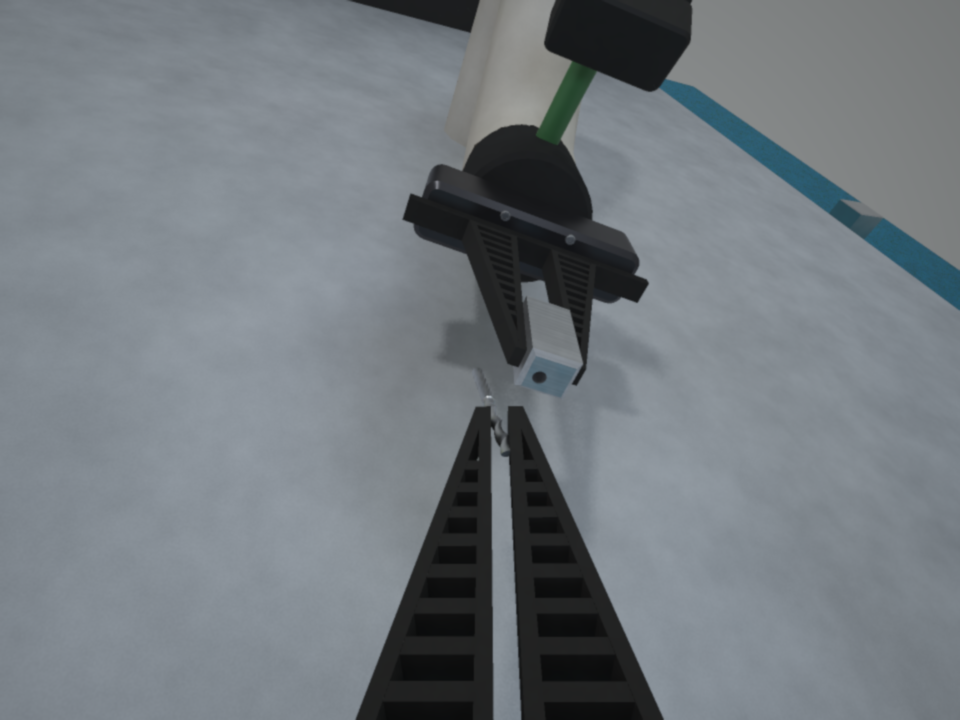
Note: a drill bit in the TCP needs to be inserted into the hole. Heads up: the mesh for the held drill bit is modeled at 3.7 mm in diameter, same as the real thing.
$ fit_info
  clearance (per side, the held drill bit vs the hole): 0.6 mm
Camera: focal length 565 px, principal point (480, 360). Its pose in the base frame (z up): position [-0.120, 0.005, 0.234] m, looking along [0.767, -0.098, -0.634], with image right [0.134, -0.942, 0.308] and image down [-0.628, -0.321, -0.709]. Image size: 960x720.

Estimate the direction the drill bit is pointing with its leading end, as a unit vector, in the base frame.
[0.90, 0.14, -0.41]

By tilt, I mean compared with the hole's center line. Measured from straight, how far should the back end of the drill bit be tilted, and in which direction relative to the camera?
14°, away from the camera

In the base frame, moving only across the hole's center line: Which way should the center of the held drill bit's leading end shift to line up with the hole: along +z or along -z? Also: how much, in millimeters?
4.0 mm +z

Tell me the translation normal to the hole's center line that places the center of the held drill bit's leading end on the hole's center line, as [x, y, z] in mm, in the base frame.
[2.3, -20.3, 4.0]

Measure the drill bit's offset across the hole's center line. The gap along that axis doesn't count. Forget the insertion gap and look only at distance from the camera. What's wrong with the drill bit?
Too close to the camera.

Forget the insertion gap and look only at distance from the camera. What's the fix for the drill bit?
Move it away from the camera.

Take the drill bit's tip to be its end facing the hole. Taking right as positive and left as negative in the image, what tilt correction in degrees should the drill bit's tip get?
9°

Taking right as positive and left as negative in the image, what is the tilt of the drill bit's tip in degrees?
-9°

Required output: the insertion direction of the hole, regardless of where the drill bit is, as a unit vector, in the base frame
[0.99, 0.09, -0.13]

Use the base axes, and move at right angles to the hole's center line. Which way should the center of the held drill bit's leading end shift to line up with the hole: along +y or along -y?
-y
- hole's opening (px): (539, 377)
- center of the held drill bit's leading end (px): (477, 372)
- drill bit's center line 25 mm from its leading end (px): (488, 402)
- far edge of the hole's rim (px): (539, 383)
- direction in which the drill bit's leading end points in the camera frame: [-0.14, -0.32, 0.94]

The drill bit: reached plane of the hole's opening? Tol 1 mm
yes
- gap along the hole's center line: 0.7 mm
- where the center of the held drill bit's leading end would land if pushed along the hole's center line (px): (477, 370)
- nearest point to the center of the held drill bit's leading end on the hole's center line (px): (539, 378)
